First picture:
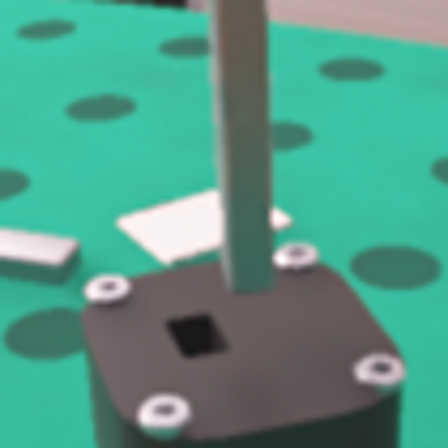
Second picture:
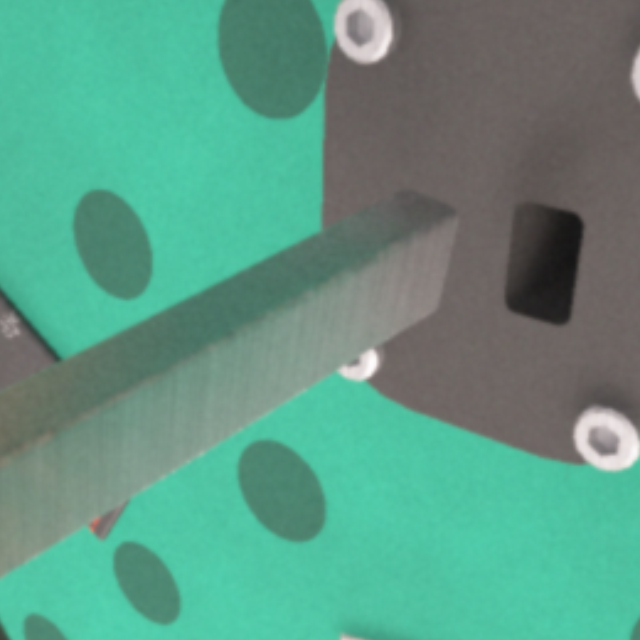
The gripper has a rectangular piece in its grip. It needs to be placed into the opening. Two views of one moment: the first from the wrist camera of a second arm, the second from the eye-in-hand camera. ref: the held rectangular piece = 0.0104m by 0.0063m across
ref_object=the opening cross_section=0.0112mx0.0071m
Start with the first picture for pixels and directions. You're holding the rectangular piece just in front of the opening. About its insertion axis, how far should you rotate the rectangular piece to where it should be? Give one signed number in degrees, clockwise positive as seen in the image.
-9°
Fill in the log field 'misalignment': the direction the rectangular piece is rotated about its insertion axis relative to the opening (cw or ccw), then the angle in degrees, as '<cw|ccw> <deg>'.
cw 9
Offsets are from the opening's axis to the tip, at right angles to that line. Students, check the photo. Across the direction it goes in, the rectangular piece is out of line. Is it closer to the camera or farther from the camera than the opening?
Closer
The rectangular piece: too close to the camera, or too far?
Too close
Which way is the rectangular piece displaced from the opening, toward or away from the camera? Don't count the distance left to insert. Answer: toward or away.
toward
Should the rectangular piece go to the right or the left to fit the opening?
It should go to the left.
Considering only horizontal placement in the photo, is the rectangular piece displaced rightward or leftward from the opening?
It's displaced rightward.
